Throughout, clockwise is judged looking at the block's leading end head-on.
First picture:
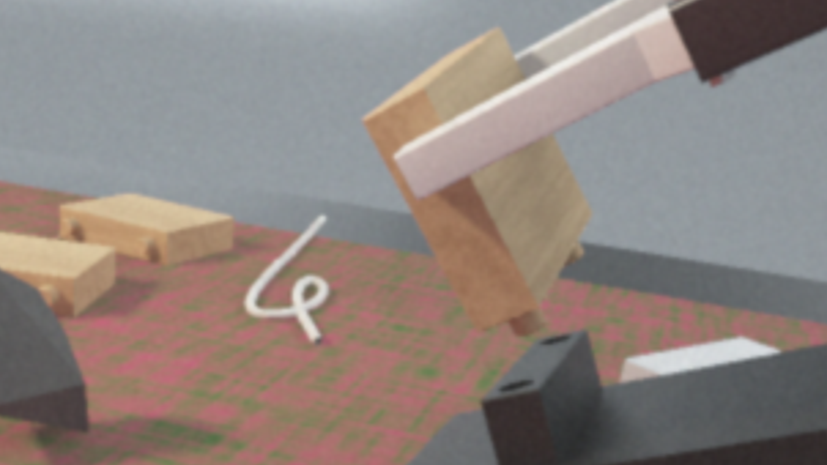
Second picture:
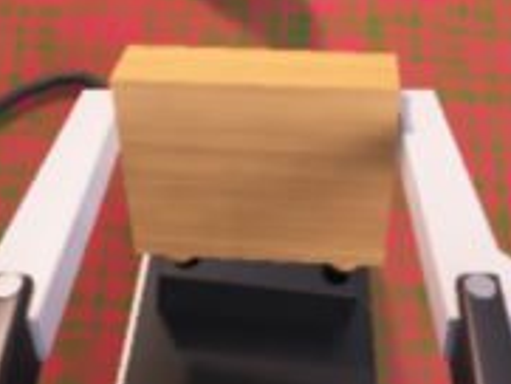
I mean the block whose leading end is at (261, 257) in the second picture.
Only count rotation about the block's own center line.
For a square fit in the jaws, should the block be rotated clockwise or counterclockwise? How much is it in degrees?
Clockwise, 4 degrees
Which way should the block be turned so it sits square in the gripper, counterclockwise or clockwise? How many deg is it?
Clockwise, 4 degrees
